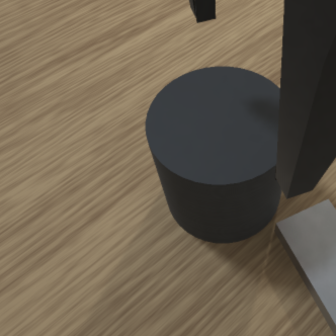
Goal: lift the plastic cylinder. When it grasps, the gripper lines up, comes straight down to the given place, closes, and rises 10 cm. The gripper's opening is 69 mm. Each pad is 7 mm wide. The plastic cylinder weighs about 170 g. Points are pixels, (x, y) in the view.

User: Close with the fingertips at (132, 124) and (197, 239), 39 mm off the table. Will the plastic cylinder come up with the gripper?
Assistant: No.
